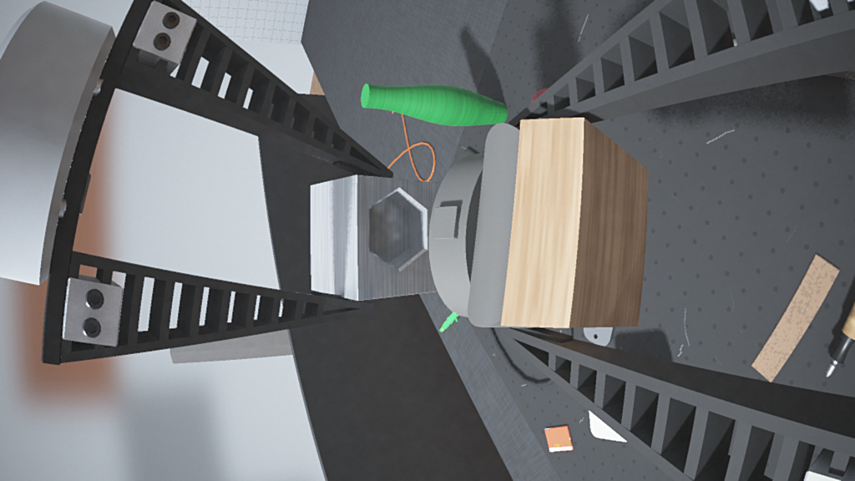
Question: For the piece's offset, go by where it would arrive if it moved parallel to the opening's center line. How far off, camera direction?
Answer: 6 mm too far from the camera.

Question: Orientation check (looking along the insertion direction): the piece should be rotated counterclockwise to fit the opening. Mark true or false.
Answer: True

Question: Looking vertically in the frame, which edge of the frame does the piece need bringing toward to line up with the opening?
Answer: The top edge

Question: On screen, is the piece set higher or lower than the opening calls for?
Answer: lower
